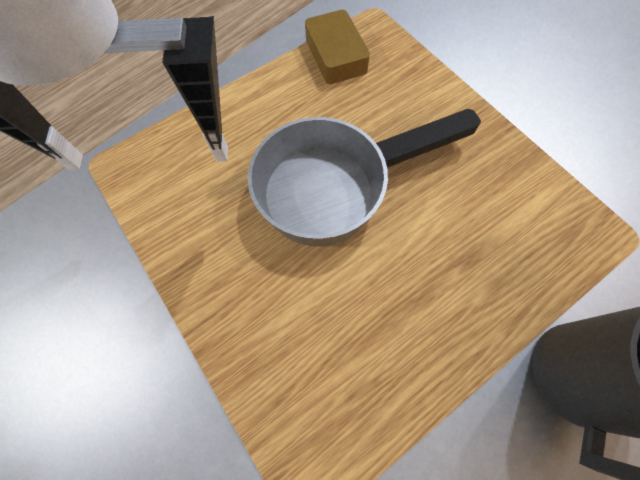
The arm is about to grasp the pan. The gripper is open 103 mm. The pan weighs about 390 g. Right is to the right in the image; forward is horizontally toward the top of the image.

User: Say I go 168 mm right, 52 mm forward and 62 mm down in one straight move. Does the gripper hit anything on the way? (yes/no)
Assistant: yes
